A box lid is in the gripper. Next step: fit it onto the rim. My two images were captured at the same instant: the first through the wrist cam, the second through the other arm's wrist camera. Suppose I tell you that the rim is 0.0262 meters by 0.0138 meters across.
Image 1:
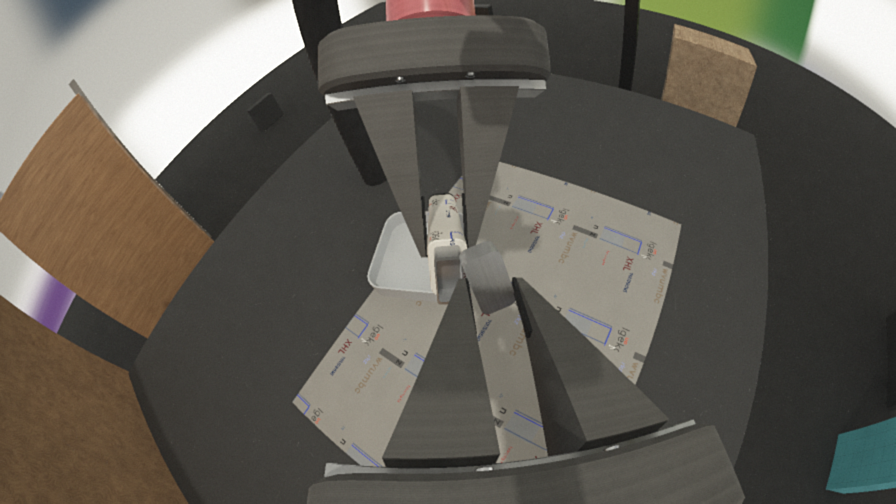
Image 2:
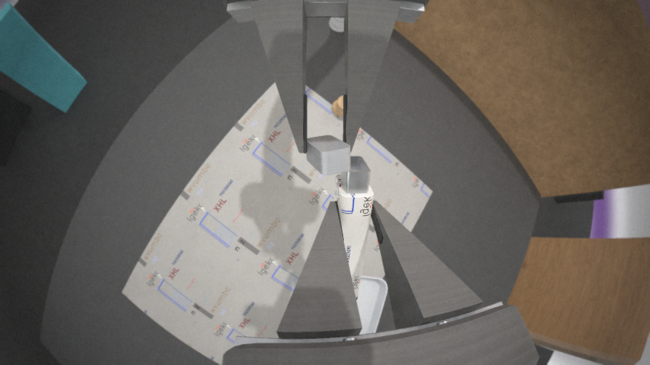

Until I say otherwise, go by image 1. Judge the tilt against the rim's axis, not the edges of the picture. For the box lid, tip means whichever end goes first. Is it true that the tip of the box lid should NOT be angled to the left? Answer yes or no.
yes

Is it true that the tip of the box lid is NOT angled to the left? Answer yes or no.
no

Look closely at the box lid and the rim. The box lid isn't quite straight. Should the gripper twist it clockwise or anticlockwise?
clockwise

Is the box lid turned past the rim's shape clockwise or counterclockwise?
counterclockwise

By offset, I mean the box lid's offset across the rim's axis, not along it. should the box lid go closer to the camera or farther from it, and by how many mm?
farther from the camera, 2.0 mm

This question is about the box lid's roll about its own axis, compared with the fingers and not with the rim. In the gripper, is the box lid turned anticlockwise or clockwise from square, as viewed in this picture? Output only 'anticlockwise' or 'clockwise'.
anticlockwise

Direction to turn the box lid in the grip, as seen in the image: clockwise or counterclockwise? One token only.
clockwise

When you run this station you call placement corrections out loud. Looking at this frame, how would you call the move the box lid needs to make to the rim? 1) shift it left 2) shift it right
1

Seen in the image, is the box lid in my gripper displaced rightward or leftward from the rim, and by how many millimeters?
Rightward, 17.6 mm

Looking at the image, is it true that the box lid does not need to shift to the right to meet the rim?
Yes
